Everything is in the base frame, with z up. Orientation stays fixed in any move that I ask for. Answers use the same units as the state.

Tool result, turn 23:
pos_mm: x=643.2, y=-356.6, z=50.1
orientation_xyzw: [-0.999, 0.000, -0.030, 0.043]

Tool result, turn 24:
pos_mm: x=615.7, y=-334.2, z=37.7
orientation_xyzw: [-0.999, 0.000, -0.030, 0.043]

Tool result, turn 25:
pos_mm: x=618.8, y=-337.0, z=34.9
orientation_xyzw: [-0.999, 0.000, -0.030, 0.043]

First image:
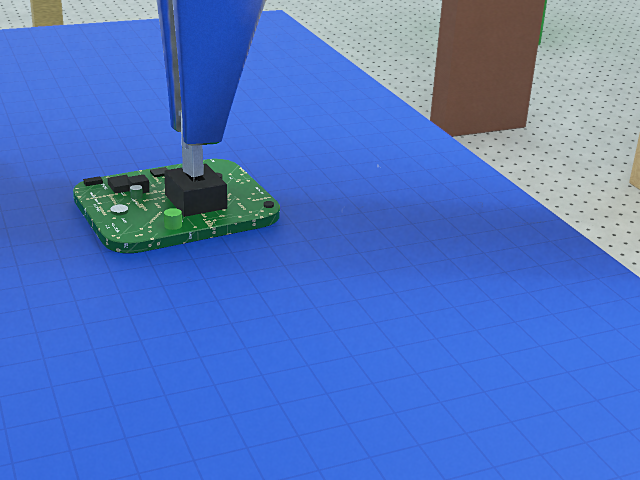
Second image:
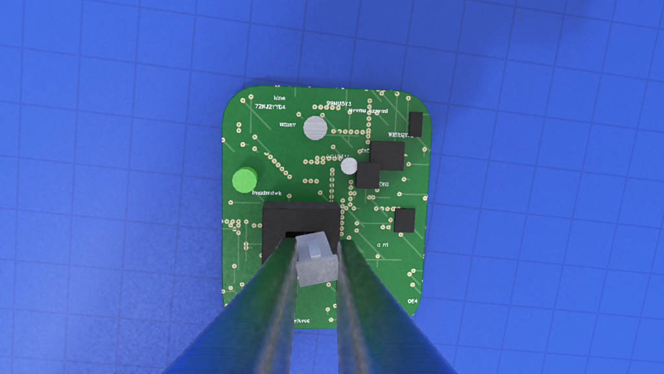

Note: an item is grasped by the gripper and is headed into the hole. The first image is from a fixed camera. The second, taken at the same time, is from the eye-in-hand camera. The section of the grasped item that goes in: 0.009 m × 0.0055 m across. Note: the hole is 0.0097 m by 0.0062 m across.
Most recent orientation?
[-0.999, 0.000, -0.030, 0.043]

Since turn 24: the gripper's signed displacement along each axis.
x=3.1, y=-2.8, z=-2.8

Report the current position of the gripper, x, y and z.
x=618.8, y=-337.0, z=34.9

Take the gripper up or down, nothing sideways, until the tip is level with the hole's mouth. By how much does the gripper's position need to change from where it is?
x=0.0, y=0.0, z=-0.3
